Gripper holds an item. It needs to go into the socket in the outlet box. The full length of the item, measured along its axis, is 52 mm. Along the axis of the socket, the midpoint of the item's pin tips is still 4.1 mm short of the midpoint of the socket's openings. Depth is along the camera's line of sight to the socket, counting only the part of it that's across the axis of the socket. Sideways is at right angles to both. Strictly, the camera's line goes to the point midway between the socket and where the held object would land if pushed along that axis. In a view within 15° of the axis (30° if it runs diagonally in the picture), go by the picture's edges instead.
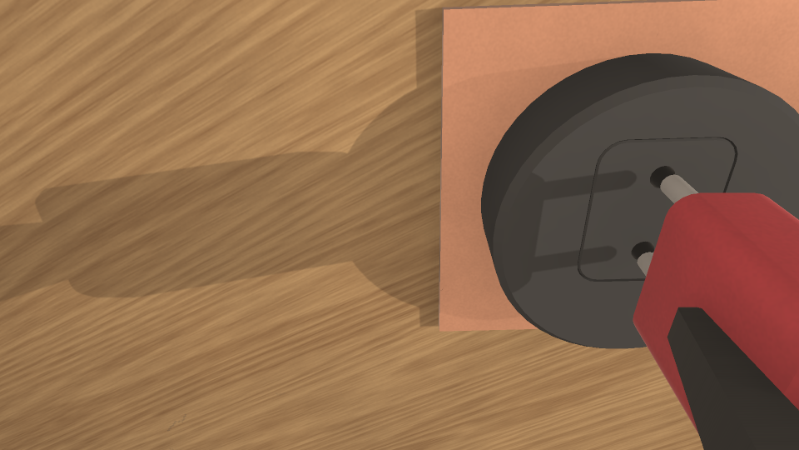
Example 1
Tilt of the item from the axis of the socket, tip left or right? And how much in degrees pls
0 degrees
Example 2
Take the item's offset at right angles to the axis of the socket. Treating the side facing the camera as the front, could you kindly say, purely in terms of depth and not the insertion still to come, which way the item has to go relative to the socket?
Toward the back
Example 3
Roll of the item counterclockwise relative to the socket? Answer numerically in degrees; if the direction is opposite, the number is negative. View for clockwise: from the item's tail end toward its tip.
-2
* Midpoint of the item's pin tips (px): [657, 222]
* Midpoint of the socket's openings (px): [652, 215]
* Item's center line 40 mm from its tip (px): [780, 363]
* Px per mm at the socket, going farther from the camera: 3.6
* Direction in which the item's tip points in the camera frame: [0.00, -0.52, 0.85]
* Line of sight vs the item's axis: 41 degrees
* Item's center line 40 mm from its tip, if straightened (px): [780, 362]
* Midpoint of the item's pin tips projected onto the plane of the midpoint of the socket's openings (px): [649, 213]
